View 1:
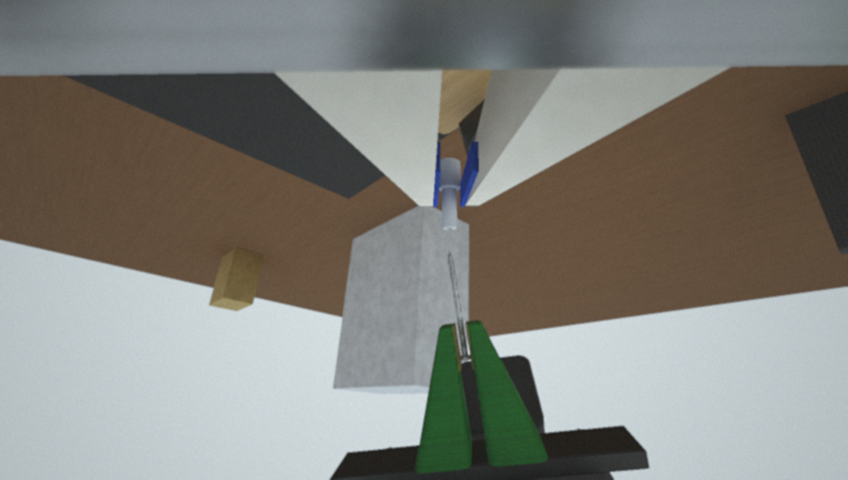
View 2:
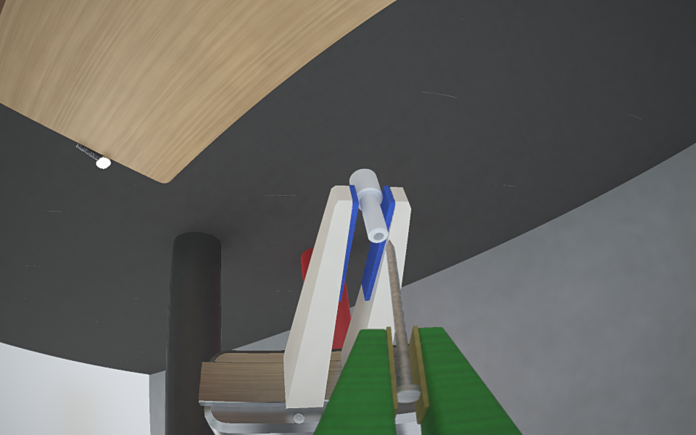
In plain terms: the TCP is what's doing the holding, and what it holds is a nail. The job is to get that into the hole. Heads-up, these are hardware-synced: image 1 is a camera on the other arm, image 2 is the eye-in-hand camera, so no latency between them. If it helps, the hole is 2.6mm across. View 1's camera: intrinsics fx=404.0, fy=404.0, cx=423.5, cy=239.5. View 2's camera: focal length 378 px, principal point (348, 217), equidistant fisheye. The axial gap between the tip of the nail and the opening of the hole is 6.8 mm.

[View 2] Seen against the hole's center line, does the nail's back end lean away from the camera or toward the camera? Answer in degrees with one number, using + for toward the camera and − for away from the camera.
7
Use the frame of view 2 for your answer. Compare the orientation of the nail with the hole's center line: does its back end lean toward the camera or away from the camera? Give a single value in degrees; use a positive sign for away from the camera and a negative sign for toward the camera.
-7
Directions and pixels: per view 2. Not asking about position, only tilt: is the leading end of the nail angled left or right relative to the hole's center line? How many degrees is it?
6° right
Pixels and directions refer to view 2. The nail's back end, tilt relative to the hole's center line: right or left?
Left
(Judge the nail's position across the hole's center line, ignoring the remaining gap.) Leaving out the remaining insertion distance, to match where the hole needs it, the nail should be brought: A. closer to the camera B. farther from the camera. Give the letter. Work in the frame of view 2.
B
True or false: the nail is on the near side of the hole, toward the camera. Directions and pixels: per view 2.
True
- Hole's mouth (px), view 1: (449, 228)
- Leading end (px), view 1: (449, 250)
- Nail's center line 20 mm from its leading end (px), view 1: (457, 307)
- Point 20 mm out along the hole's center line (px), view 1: (450, 287)
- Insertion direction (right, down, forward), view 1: [-0.01, -0.99, 0.15]
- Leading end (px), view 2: (389, 239)
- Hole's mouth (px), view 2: (378, 236)
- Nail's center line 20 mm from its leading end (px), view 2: (397, 309)
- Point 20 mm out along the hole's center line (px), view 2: (396, 302)
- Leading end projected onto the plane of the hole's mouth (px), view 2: (383, 219)
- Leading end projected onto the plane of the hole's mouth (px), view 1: (448, 231)
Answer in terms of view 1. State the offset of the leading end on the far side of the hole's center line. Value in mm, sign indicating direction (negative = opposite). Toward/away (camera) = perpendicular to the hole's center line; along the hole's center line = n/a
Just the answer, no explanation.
6
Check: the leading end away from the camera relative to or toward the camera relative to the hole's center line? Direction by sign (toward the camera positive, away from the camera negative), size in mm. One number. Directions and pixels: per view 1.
-6
